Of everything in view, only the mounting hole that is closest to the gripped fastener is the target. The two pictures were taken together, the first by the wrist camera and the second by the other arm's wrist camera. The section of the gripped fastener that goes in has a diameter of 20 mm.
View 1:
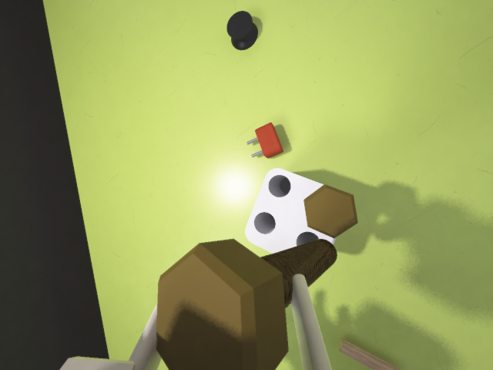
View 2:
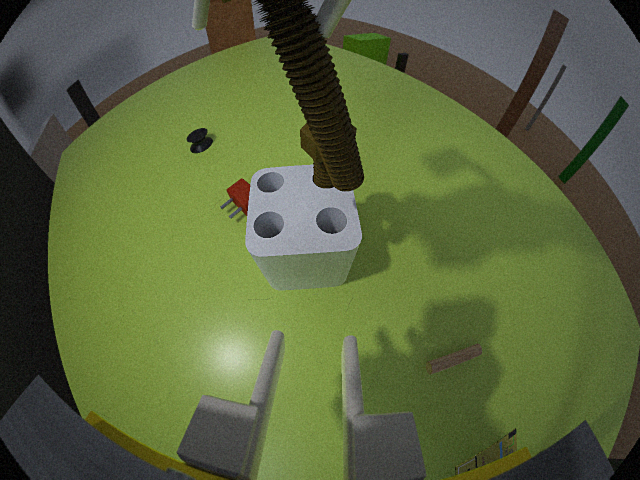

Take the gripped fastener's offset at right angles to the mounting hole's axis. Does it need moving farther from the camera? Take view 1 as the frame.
Yes.
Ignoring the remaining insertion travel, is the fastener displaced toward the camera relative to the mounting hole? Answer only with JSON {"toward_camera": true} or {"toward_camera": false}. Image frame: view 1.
{"toward_camera": true}
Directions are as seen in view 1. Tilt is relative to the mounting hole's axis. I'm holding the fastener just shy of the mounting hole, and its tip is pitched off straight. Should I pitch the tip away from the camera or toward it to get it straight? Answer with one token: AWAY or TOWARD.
TOWARD
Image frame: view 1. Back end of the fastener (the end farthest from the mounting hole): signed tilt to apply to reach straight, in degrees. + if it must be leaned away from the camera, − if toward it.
10°
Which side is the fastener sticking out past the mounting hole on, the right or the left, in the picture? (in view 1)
right
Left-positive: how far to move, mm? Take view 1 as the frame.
11.1 mm
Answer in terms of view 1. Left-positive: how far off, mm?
-11.1 mm
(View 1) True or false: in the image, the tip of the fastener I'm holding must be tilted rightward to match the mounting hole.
False
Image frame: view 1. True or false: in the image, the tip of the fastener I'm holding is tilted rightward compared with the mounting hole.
True
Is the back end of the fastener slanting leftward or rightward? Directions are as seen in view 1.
It slants leftward.
